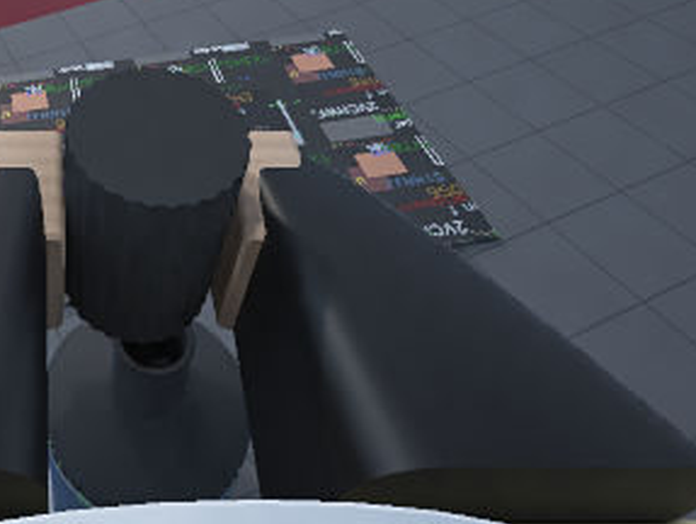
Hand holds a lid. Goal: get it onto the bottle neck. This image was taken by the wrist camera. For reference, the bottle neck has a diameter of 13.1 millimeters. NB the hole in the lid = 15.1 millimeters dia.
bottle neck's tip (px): (153, 335)
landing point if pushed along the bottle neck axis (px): (128, 352)
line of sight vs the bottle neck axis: 28°
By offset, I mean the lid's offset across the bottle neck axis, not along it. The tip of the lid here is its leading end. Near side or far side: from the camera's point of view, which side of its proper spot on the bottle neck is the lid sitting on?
Near side
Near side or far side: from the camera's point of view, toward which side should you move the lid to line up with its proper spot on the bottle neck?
Far side
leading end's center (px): (134, 273)
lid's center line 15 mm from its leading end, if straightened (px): (139, 205)
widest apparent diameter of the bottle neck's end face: 85 px
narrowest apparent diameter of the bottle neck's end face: 76 px
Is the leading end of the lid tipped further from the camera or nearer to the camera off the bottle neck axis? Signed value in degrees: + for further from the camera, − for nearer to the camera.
1
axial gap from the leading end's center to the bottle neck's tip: 22.6 mm
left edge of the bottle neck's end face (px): (112, 329)
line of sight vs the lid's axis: 31°
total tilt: 3°
